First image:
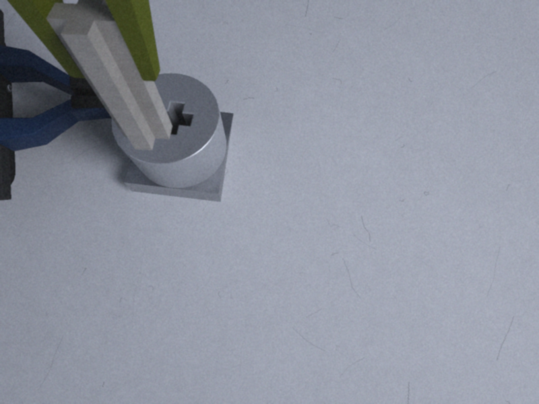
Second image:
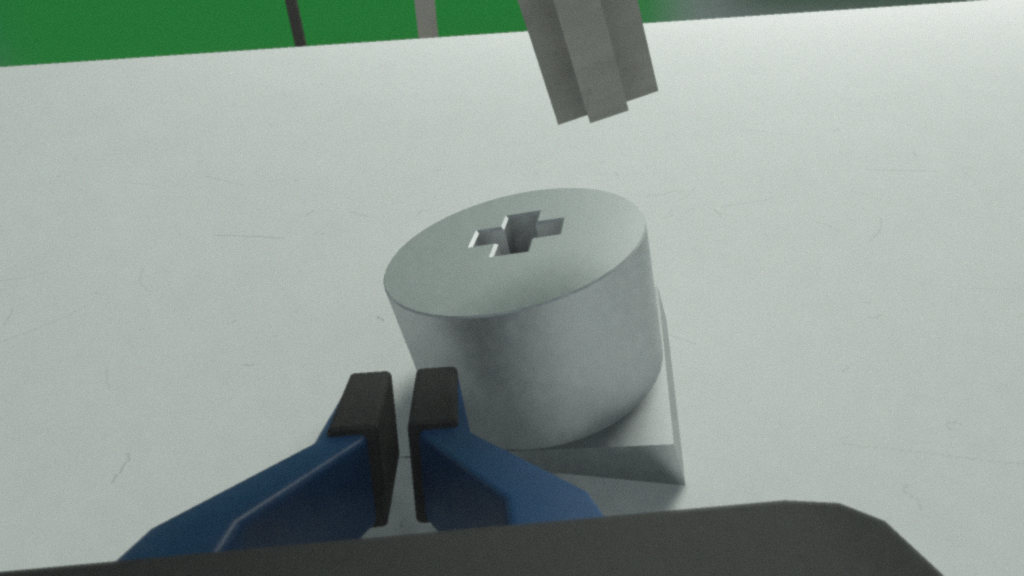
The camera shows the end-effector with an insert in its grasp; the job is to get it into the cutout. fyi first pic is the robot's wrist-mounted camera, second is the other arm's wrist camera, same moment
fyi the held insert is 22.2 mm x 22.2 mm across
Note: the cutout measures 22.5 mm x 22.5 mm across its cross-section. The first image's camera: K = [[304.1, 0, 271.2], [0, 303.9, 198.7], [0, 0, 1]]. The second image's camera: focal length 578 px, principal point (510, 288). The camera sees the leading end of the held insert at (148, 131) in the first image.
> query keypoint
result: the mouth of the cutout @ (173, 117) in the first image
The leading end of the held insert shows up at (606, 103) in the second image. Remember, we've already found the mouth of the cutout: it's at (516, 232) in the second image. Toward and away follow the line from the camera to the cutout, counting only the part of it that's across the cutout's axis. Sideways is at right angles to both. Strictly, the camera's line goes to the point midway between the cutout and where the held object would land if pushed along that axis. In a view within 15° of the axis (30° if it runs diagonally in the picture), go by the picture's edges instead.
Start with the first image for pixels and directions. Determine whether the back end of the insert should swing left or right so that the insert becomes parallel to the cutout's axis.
Left

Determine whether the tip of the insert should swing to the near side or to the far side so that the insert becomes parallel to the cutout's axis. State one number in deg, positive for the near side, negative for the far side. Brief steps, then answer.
Tip at (148, 131)
50 mm back along its center line: (100, 40)
If it were straight, that would be at (96, 52)
The difference has a component of 11.5 px to the far side
At about 2.2 px/mm, that's 11.5 / 2.2 = 5.2 mm
Its back end leans asin(5.2 / 50) = 6° that way, so its tip points to the near side
Answer: -6

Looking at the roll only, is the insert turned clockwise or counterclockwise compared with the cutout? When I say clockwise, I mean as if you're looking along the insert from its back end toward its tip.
Counterclockwise

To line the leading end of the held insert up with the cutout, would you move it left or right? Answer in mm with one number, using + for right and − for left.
15.3

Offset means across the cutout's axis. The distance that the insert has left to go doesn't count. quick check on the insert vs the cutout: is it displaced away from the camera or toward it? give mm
toward the camera, 22.0 mm

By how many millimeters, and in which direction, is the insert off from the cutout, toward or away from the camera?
22.0 mm toward the camera
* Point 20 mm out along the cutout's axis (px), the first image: (163, 96)
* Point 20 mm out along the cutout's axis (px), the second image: (497, 157)
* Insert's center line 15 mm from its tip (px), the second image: (587, 34)
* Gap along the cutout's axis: 27.1 mm
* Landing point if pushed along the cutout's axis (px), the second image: (622, 214)
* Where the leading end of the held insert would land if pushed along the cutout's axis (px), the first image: (165, 156)
